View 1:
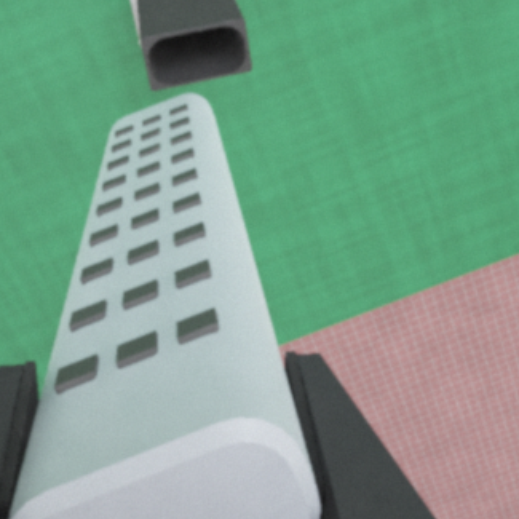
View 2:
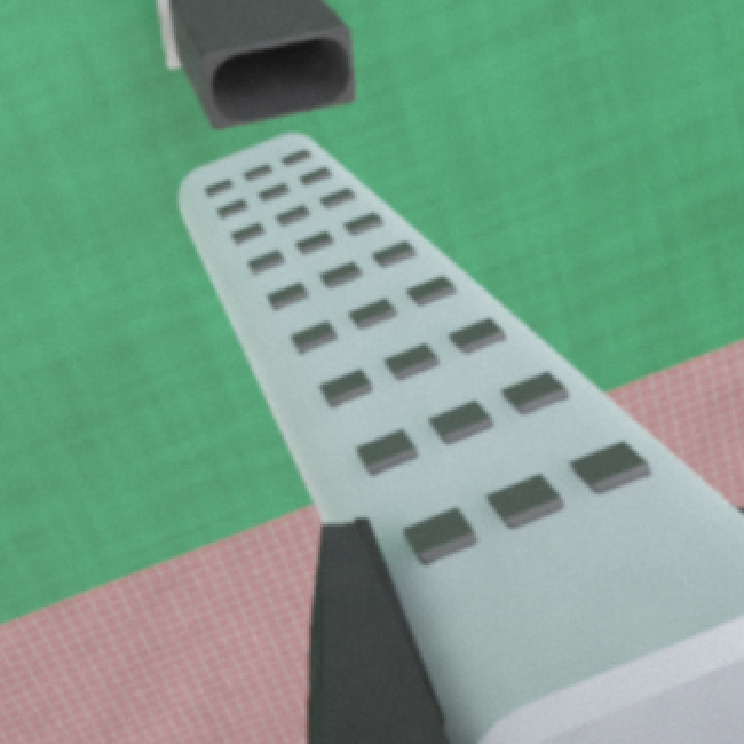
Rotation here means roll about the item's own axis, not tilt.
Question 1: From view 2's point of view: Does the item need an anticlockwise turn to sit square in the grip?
no

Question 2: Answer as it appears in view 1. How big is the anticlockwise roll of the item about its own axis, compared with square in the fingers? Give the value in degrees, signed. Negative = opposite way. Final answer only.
20

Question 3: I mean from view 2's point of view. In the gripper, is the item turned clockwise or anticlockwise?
anticlockwise
